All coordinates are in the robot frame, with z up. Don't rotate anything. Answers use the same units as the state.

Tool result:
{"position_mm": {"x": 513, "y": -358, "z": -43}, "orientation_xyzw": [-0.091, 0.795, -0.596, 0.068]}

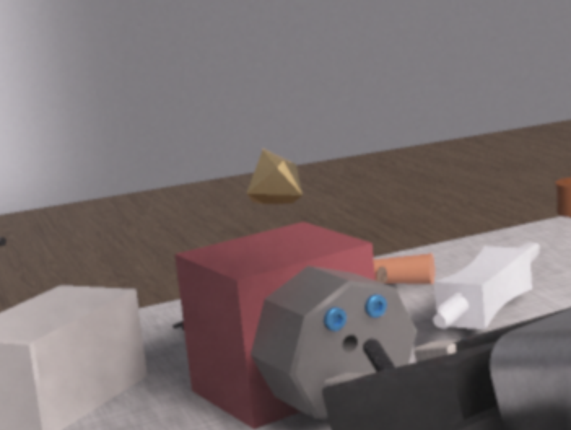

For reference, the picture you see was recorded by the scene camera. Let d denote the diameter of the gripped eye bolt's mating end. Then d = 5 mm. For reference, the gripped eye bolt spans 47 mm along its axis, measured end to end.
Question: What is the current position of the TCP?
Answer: {"x": 513, "y": -358, "z": -43}

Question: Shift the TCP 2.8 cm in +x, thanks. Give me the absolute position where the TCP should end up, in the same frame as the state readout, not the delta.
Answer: {"x": 541, "y": -358, "z": -43}
